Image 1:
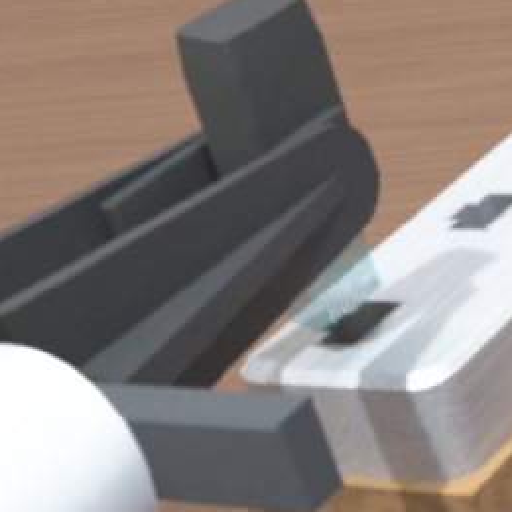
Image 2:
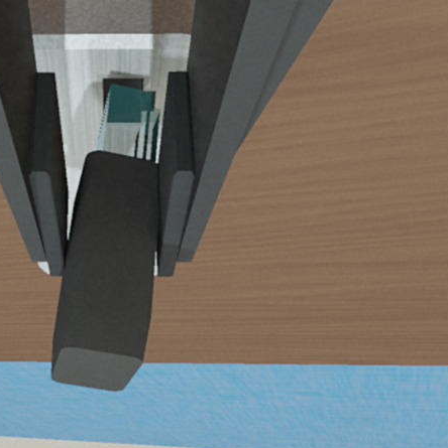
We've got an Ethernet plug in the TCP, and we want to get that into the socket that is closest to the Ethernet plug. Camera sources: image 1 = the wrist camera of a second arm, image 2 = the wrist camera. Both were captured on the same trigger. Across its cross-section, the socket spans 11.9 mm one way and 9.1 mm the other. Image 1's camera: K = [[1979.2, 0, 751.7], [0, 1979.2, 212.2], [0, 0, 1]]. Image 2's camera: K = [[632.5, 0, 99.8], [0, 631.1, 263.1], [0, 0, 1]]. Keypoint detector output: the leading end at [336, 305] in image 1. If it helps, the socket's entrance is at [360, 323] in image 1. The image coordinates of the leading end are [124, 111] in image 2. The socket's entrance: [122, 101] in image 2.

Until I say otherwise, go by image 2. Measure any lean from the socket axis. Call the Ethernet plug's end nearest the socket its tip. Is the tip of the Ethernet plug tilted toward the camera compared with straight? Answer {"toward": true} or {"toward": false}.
{"toward": false}
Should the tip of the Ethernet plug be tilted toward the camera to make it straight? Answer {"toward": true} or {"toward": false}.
{"toward": true}
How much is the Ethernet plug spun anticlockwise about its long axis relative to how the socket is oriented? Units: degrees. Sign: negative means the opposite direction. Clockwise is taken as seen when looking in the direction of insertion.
-11
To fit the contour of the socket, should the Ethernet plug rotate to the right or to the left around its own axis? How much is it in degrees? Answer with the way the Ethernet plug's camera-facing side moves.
11° left
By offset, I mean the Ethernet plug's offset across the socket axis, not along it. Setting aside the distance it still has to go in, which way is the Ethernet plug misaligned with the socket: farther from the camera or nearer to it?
Nearer
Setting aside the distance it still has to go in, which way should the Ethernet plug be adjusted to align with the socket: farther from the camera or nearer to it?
Farther
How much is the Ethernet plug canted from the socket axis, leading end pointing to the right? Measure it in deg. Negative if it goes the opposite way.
5
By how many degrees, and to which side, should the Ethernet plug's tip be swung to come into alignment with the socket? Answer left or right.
5 degrees, left
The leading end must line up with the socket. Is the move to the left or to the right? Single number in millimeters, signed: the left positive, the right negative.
0.3
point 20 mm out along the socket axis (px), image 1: [315, 197]
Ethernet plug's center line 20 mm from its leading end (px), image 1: [295, 182]
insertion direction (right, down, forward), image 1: [0.22, 0.88, 0.41]
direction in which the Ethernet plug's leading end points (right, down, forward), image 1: [0.17, 0.85, 0.51]
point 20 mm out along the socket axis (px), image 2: [123, 200]
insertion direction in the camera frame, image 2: [0.01, -0.91, 0.42]
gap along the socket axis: 4.6 mm
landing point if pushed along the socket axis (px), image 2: [124, 89]
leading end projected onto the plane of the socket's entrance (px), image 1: [346, 334]
